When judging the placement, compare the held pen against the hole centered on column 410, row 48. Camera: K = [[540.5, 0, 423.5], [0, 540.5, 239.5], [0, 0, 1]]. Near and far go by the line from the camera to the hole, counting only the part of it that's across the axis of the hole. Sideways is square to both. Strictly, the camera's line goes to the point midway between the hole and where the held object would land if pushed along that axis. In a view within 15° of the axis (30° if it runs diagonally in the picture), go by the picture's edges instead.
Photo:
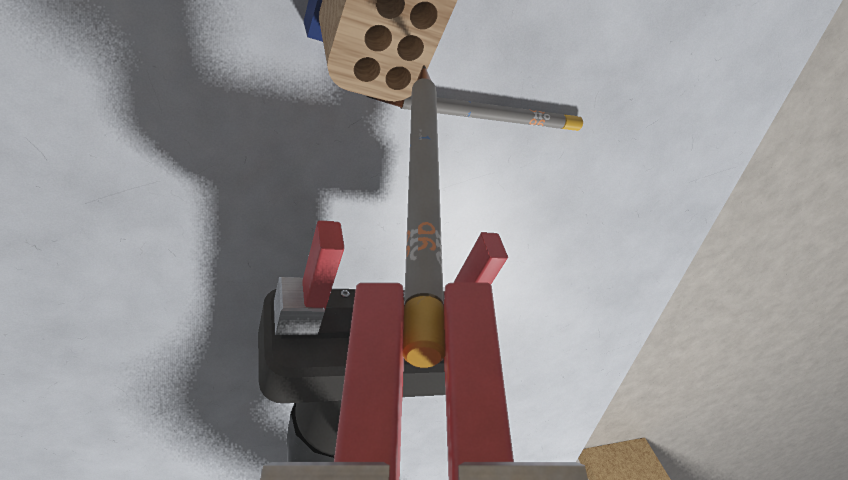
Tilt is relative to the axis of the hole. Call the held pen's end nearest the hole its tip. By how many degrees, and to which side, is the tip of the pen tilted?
10° to the right

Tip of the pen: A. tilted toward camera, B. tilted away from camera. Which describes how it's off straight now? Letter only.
B

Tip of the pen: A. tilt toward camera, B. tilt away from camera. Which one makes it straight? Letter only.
A

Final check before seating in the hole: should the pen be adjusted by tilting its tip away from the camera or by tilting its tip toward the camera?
It should be adjusted by tilting its tip 8° toward the camera.

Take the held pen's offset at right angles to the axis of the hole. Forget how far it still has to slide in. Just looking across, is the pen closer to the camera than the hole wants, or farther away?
farther away

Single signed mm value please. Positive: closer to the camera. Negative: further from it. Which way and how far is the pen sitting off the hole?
-4.7

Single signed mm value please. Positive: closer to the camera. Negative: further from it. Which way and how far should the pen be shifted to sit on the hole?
4.7

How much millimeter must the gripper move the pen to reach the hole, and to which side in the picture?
2.4 mm to the left
